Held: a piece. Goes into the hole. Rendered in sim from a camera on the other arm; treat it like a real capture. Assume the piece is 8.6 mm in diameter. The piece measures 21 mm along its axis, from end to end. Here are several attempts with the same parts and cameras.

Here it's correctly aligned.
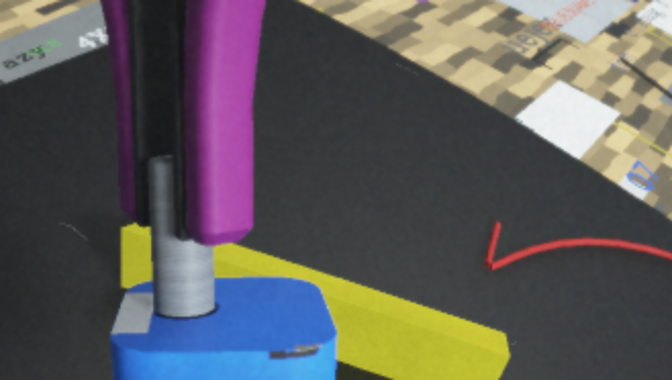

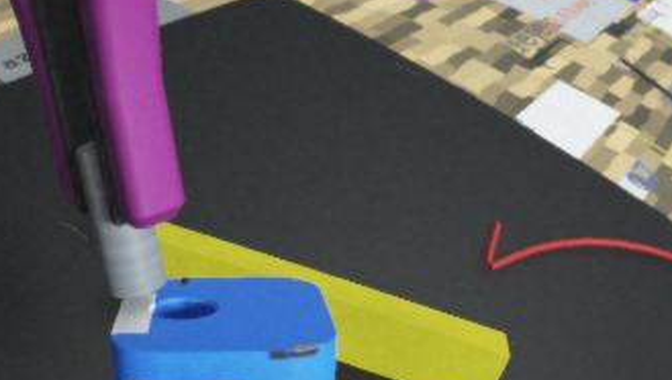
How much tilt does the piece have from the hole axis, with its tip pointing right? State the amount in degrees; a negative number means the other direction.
+9
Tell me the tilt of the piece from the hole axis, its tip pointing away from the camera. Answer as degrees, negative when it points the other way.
+5
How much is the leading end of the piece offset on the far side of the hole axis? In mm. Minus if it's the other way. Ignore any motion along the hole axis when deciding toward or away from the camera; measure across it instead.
+2.4
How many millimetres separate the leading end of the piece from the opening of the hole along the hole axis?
2.8 mm

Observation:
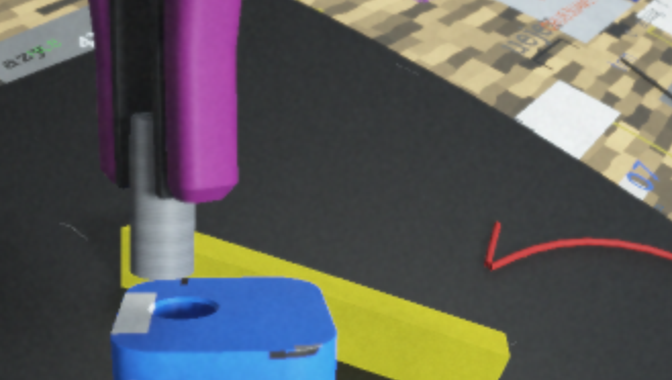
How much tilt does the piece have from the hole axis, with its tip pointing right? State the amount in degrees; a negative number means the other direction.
-3
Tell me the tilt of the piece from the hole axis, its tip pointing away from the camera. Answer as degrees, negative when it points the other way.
+1
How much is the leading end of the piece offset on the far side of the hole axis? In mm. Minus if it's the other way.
-3.1
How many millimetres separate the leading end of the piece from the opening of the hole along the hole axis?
6.4 mm

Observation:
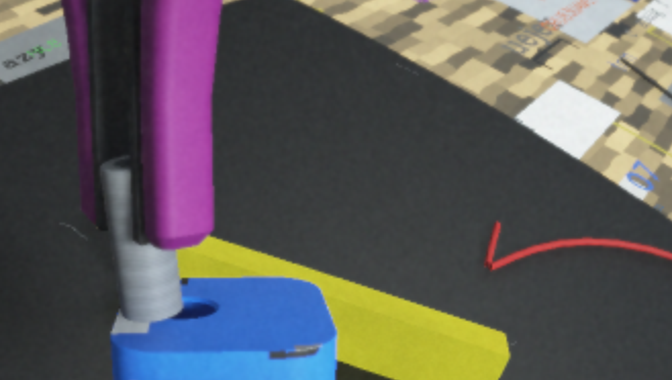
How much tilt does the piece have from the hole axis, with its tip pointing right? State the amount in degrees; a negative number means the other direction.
+5
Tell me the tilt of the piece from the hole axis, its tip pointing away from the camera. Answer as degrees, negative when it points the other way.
+5
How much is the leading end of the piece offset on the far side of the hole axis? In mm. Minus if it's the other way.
-2.1
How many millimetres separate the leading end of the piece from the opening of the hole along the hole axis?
0.7 mm

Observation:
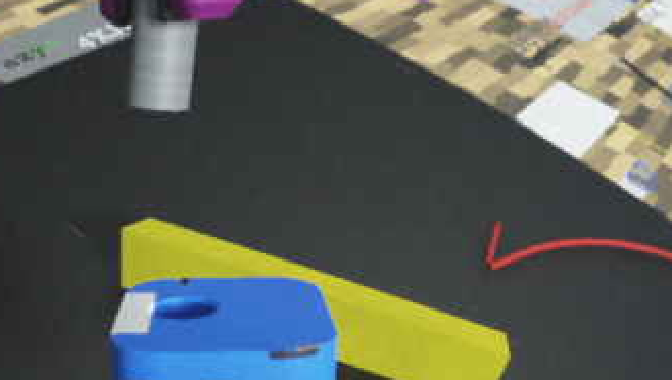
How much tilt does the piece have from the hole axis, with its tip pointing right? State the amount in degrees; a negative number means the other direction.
-7
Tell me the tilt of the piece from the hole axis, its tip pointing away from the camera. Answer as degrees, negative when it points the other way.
+3
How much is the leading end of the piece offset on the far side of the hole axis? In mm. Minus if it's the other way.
-1.6
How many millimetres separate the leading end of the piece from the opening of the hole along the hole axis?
28.4 mm

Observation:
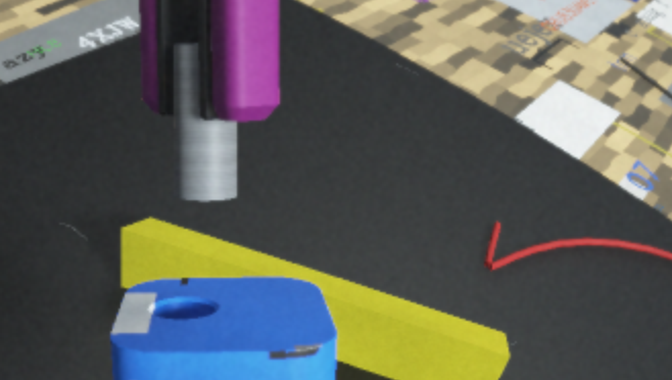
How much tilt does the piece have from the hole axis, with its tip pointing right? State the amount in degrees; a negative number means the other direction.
-1
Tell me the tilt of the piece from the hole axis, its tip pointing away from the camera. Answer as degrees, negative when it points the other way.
-1
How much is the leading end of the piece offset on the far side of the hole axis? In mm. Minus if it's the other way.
+2.2
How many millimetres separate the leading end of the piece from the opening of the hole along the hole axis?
15.5 mm

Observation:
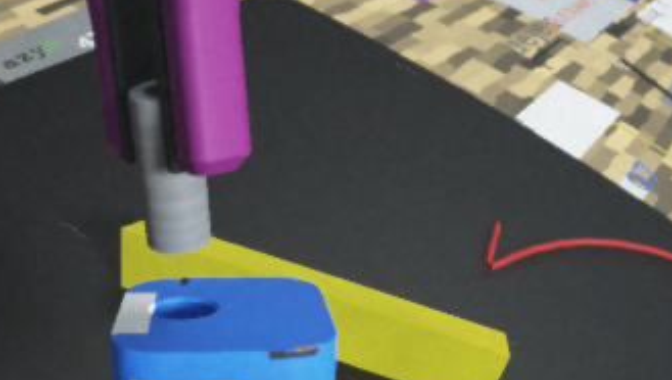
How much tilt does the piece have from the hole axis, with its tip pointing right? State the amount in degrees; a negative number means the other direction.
+4
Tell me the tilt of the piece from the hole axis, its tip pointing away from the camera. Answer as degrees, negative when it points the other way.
+15
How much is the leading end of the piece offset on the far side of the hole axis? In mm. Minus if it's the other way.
-3.4
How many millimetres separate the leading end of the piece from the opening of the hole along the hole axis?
10.8 mm

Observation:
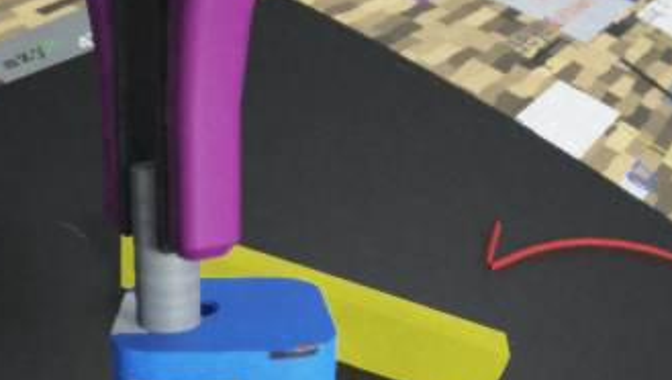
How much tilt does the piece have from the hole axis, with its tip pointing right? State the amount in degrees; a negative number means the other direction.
-1
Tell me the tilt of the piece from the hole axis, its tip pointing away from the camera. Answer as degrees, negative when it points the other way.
+1
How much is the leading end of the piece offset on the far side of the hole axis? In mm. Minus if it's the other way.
-6.2
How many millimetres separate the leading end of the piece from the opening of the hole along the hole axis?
0.2 mm
